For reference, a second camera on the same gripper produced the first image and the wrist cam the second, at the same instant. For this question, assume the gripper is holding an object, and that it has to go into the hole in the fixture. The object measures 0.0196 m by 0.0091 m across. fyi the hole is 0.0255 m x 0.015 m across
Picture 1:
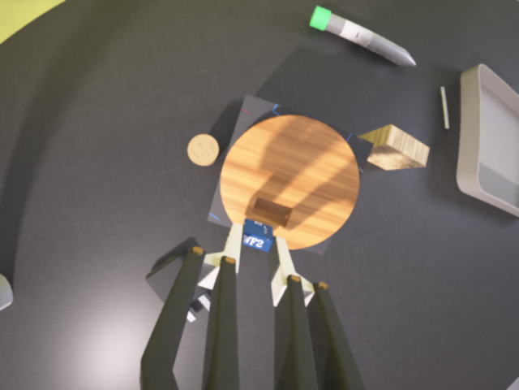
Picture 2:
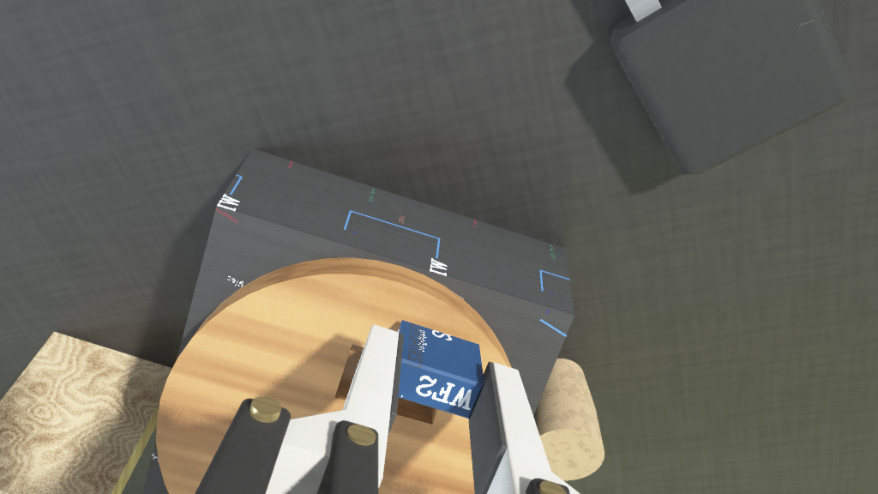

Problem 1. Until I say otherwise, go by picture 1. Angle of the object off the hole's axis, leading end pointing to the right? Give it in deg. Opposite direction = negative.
-2
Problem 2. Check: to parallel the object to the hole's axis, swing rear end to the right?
no
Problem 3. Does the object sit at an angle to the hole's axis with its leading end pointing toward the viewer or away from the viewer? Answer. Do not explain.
away
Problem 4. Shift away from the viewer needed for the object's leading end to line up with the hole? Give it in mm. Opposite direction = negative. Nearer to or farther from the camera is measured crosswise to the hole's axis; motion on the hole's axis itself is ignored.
-10.4
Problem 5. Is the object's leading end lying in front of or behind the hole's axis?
behind
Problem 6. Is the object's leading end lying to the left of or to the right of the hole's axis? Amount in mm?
left, 10.5 mm
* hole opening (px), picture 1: (271,212)
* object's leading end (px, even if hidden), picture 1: (256,227)
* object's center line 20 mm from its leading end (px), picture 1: (256,241)
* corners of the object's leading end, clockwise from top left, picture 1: (245,218), (270,226), (266,236), (241,228)
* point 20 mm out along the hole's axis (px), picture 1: (272,226)
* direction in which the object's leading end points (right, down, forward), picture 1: [-0.02, -0.31, 0.95]
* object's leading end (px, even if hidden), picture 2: (434,347)
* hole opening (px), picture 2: (393,385)
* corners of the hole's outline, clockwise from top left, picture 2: (352,344), (451,372), (432,424), (334,397)
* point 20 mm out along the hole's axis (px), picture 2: (390,427)
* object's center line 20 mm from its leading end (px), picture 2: (434,388)
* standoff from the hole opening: 1.5 mm
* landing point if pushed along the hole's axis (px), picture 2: (434,344)
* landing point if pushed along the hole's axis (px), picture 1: (256,226)
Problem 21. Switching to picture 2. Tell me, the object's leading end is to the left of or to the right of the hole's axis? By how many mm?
right, 10.2 mm
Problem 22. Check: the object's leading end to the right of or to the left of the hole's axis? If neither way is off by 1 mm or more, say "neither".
right
